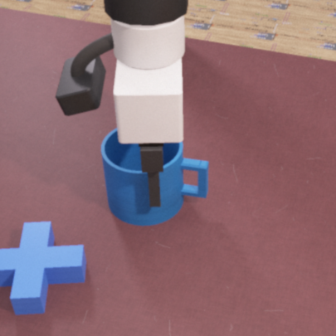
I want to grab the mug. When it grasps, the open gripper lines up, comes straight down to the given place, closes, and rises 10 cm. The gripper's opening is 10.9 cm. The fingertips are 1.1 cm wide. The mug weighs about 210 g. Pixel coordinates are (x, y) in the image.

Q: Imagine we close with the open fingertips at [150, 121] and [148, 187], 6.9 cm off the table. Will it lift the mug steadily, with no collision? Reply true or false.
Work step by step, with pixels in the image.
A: Way in: clear.
The fingers overlap it by 0.8 cm from their tips.
Width at the pads: 8.5 cm
Once gripped, the pads press on it head-on.
Weight: about 210 g
Center of mass: [149, 178], 0.7 cm horizontally from the middle of where it's gripped
The pads can hold that.
Answer: true
